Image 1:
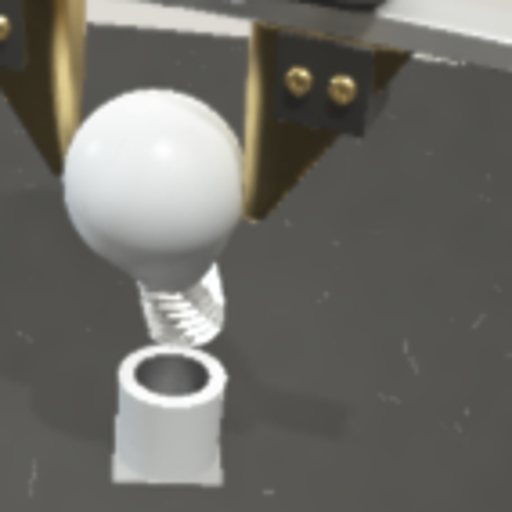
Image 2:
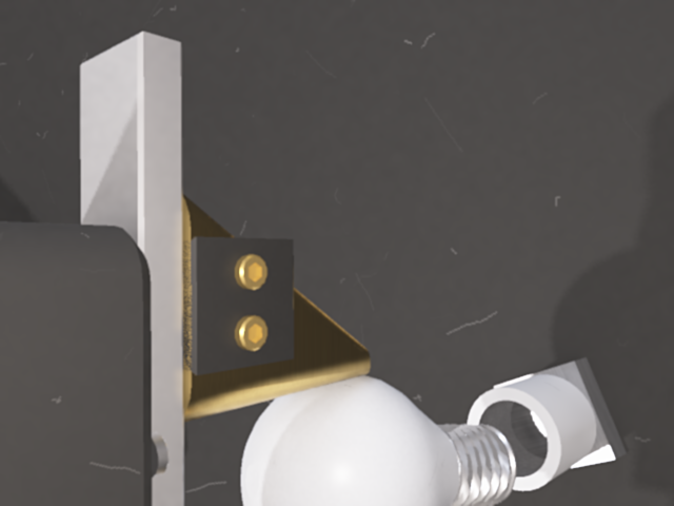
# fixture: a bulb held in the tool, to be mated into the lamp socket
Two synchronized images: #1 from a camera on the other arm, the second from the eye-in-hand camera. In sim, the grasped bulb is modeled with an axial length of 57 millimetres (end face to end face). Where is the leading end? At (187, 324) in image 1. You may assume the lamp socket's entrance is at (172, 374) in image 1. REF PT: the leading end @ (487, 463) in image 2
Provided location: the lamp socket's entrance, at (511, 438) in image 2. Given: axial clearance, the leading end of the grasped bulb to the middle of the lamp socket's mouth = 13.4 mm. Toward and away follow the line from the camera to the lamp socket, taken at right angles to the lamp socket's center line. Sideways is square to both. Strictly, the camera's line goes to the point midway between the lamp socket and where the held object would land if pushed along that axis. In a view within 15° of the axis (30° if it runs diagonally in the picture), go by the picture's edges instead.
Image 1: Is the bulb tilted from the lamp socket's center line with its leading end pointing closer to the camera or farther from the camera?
Farther
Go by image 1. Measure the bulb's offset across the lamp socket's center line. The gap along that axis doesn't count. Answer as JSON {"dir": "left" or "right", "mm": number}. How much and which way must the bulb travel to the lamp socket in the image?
{"dir": "left", "mm": 2.5}
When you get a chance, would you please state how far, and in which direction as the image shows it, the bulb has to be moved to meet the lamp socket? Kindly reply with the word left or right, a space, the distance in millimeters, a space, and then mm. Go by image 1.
left 2.5 mm
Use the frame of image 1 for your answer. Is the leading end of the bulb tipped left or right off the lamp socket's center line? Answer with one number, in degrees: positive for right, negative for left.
12
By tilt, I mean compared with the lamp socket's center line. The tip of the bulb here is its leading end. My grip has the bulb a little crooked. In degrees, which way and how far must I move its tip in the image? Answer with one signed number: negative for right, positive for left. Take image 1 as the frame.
12°
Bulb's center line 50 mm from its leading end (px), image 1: (144, 134)
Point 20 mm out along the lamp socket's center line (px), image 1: (177, 298)
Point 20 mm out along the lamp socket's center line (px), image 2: (466, 459)
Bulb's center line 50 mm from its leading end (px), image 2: (287, 478)
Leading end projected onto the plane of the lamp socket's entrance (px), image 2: (516, 449)
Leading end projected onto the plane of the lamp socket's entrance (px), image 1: (183, 374)
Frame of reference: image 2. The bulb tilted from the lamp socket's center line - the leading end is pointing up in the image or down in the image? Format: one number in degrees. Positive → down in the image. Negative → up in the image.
14
